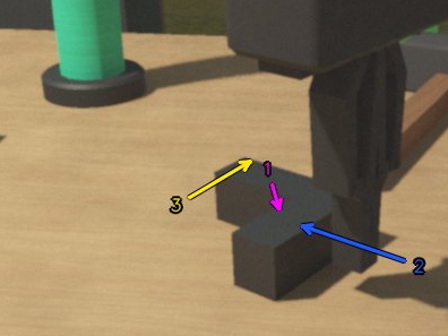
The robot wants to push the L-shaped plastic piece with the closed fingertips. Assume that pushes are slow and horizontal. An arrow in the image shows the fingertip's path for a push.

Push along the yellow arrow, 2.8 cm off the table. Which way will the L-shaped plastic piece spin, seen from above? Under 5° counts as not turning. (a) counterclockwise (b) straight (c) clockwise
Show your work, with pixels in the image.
The push goes from (189, 197) to (250, 161).
In the image, it goes mostly right.
The center of mass is at (285, 220). Projected to the push's height, it's at (285, 203).
The push's line passes above the center of mass.
Pushing right, above the center of mass, turns it clockwise.
Answer: c
